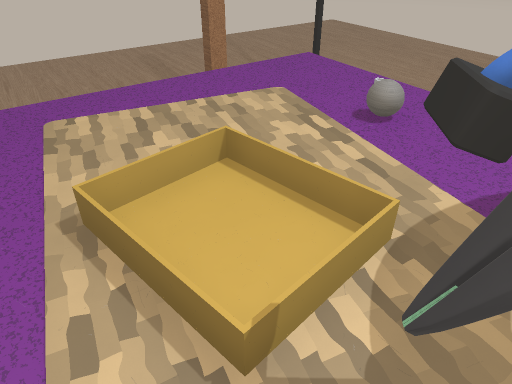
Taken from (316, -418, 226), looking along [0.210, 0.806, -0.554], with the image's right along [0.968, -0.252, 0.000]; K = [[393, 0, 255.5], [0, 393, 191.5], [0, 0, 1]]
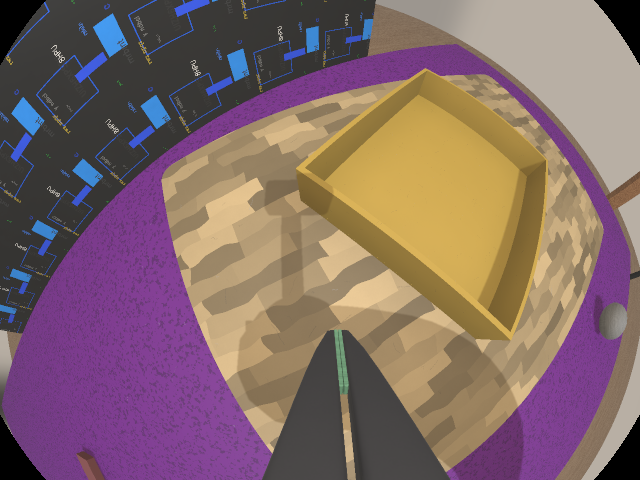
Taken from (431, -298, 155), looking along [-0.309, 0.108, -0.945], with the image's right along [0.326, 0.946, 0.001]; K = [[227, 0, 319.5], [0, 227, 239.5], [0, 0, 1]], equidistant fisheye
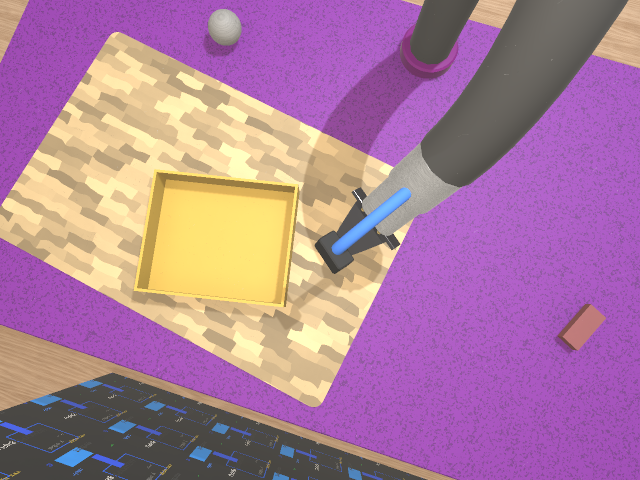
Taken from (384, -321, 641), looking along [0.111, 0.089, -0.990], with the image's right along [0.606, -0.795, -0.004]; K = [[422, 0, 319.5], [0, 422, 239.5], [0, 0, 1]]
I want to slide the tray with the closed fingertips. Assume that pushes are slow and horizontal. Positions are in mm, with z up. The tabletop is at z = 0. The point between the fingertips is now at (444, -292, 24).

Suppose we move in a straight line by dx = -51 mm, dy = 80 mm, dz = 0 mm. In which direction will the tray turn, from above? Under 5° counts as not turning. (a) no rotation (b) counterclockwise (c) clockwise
a
